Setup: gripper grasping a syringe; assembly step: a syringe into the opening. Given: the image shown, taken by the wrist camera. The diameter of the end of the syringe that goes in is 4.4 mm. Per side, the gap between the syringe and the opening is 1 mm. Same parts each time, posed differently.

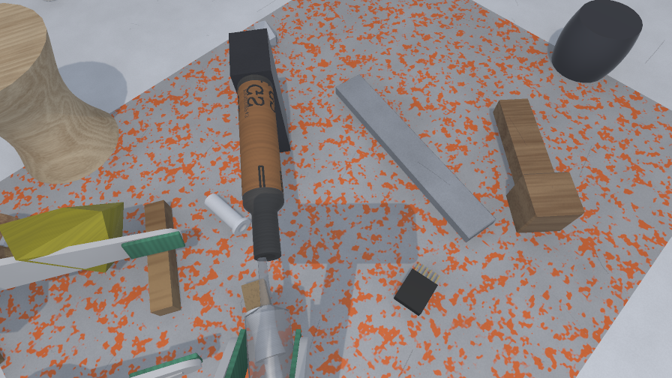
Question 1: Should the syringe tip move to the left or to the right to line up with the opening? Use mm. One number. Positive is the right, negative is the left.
2

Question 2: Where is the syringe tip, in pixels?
(261, 258)

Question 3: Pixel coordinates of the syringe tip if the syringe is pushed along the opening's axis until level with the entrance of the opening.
(261, 257)

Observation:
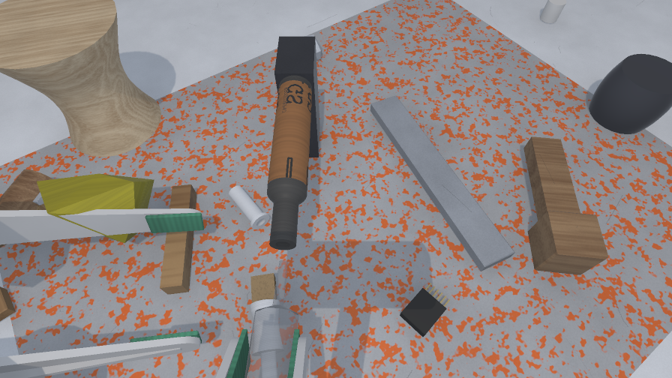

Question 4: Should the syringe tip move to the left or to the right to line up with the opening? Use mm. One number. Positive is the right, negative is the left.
-1

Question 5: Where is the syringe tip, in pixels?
(283, 261)

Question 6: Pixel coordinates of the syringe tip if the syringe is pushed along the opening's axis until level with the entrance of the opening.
(284, 250)

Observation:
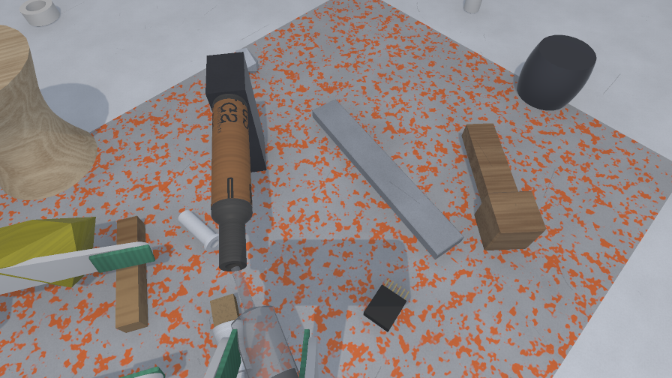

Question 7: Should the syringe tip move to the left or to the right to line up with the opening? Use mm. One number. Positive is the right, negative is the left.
-1

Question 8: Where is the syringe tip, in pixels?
(235, 268)

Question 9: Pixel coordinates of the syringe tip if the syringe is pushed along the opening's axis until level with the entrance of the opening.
(235, 267)

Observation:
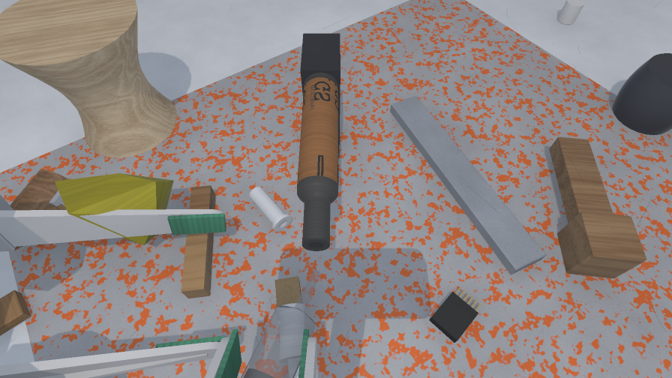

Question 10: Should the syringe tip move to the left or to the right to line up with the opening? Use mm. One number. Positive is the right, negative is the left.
-1

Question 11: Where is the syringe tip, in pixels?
(317, 271)

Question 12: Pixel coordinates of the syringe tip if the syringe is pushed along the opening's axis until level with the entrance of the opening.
(317, 262)

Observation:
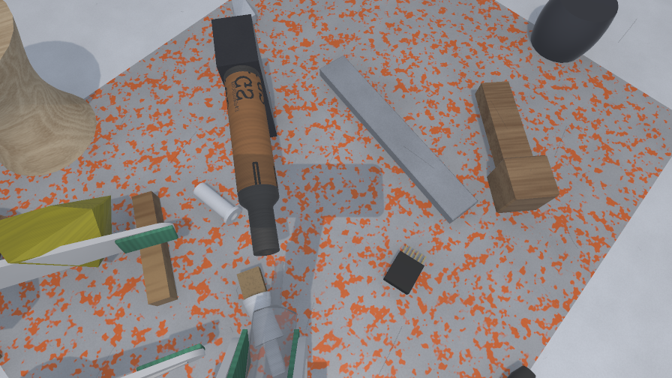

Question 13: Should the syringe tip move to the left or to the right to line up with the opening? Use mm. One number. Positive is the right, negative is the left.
-5

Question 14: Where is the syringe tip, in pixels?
(279, 262)

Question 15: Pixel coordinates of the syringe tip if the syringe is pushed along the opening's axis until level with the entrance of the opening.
(278, 251)

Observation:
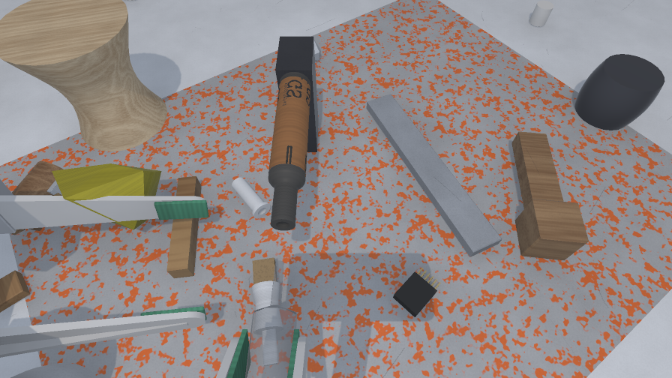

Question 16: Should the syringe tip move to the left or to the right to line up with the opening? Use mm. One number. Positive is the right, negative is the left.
0

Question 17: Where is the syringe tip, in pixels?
(279, 262)

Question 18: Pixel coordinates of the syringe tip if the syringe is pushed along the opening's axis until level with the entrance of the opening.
(282, 225)

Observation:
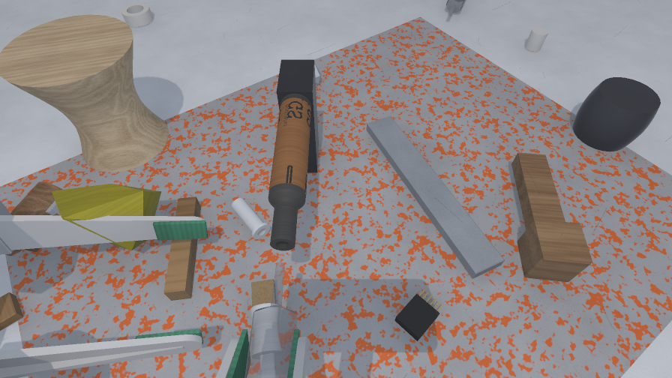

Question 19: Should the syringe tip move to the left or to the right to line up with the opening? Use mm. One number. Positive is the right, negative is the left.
0

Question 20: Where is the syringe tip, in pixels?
(280, 264)

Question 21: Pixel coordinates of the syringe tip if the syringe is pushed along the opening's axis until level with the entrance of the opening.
(282, 244)

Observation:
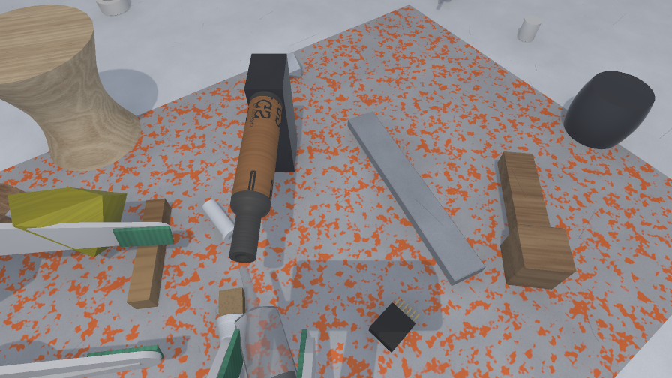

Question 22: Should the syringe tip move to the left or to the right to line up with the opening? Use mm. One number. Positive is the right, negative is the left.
-1

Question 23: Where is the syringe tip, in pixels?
(243, 266)

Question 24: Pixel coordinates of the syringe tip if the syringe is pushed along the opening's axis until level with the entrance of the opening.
(244, 260)
